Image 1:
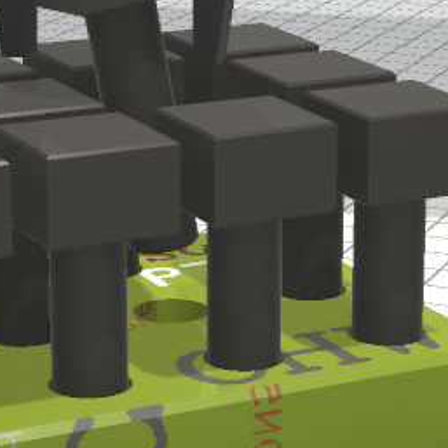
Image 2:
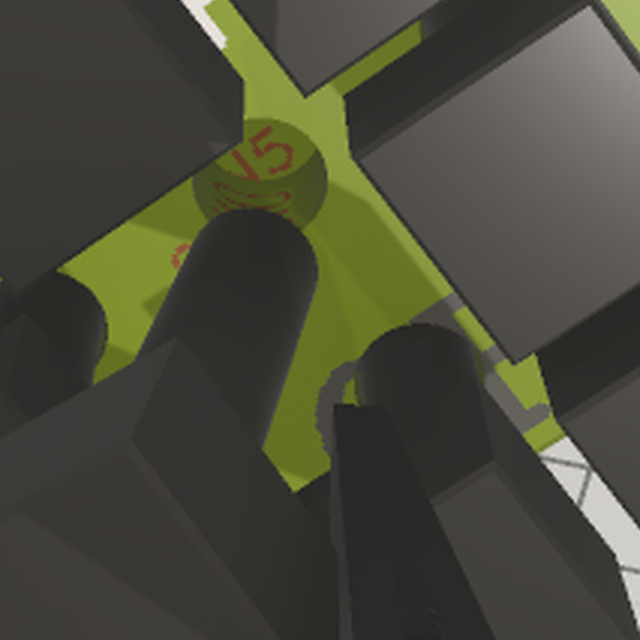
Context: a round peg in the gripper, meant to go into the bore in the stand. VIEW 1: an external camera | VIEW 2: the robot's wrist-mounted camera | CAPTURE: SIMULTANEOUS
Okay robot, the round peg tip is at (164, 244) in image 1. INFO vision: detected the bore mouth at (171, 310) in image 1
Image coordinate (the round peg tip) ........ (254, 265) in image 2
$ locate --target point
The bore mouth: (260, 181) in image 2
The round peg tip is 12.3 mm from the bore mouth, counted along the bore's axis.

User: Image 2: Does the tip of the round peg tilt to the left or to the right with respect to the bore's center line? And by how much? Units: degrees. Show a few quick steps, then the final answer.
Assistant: Tip at (254, 265)
50 mm back along its center line: (112, 607)
If it were straight, that would be at (249, 610)
The difference has a component of 137.7 px to the left
At about 16.2 px/mm, that's 137.7 / 16.2 = 8.5 mm
Its tail end leans asin(8.5 / 50) = 10° that way, so its tip points to the right
Final answer: right, 10 degrees
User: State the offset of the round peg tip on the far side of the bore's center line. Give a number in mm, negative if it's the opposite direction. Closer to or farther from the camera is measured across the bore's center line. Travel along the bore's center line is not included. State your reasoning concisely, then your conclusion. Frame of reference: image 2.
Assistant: Image 2: tip at (254, 265), bore at (260, 181)
Image 1: tip at (164, 244), bore at (171, 310)
Let g be the gap along the axis, d the offset away from image 2's camera, and s the offset to the right in image 2
s ≈ -0.4 mm
In image 2 it looks 7.4 mm out along the axis: 0.38 g + 0.93 d = 7.4
In image 1 it looks 10.8 mm out along the axis: 0.95 g - 0.31 d - 0.06 s = 10.8
Solving: g = 12.3 mm, d = 2.9 mm
Final answer: 2.9
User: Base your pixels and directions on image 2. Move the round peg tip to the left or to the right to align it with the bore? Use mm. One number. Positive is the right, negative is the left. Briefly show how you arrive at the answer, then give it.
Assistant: Tip at (254, 265), bore at (260, 181)
Gap along the axis ≈ 12.3 mm
Pushed straight in, it lands at (255, 210)
Its miss has a component of 4.1 px to the left
Scale that way ≈ 10.67 px/mm
Offset = 4.1 / 10.67 = 0.4 mm
Final answer: 0.4
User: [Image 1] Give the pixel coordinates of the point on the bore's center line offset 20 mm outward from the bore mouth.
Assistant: (170, 194)
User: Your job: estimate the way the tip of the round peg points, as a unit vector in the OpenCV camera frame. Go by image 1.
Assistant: [0.15, 0.93, 0.32]
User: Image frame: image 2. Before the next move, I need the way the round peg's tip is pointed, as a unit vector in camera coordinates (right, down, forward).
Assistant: [0.18, -0.26, 0.95]
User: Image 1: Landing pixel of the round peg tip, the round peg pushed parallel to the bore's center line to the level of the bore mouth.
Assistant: (165, 316)
